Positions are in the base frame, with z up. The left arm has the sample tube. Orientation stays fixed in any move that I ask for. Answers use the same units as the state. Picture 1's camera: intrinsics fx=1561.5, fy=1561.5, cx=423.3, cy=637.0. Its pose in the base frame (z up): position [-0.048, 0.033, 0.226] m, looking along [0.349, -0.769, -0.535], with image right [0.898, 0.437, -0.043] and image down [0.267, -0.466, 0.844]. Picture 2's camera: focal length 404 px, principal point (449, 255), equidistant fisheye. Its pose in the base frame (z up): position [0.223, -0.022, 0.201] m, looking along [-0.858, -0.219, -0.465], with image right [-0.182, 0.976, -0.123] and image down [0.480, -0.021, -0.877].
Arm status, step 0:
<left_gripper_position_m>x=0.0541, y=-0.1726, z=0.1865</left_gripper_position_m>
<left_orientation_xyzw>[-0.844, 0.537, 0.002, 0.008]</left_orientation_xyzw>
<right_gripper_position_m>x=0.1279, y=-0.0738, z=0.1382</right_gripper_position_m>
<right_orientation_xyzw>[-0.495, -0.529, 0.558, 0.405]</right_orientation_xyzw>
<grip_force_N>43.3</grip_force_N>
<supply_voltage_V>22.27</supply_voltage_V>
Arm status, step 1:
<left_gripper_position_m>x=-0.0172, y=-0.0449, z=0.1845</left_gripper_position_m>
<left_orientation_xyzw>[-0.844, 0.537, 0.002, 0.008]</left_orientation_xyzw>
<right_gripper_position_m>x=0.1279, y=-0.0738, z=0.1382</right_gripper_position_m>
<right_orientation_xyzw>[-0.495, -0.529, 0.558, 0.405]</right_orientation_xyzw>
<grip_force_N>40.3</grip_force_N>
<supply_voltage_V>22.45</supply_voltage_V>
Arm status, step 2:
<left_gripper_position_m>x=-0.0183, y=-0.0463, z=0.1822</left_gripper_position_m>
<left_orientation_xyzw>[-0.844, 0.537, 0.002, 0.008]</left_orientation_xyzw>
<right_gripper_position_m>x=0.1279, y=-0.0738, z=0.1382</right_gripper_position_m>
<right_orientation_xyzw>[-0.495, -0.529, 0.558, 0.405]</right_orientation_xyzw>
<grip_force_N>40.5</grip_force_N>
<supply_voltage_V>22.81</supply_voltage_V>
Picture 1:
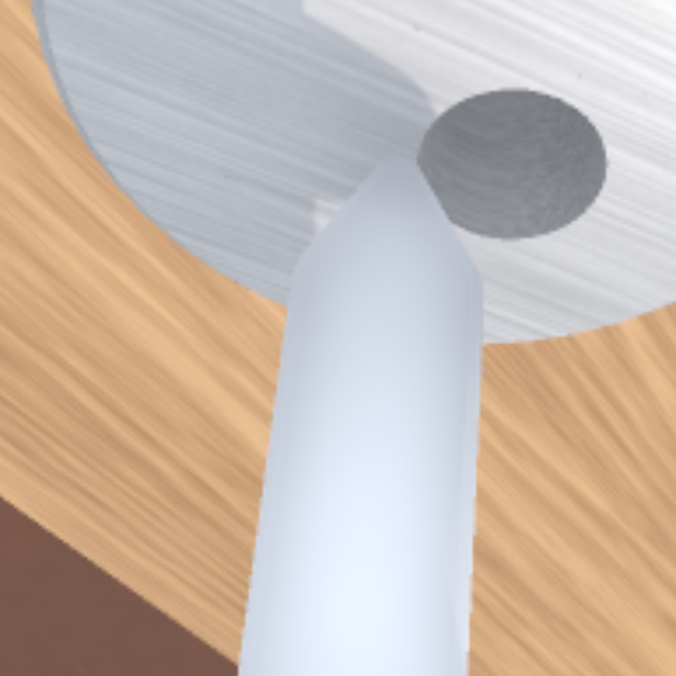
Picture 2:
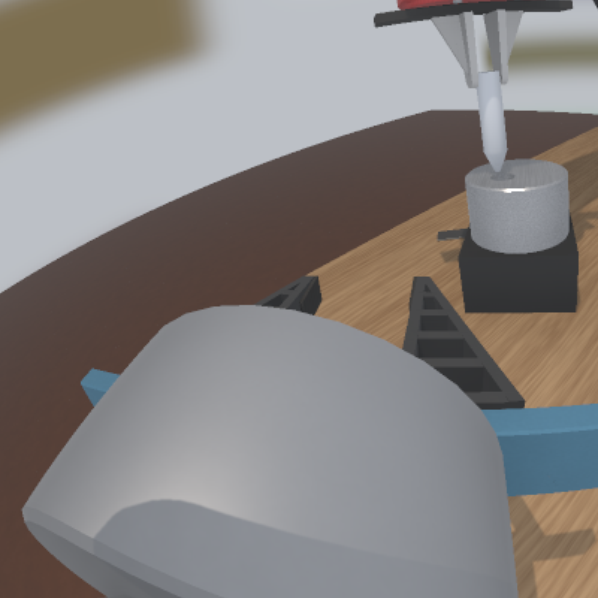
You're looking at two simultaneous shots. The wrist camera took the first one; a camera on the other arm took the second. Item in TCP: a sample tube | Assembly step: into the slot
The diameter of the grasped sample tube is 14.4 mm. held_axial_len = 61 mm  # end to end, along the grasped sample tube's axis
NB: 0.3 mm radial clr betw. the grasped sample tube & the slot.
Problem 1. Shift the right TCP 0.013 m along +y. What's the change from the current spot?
x=0.0000, y=0.0130, z=0.0000

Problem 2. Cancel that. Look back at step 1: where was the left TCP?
x=-0.0172, y=-0.0449, z=0.1845

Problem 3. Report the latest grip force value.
40.5 N
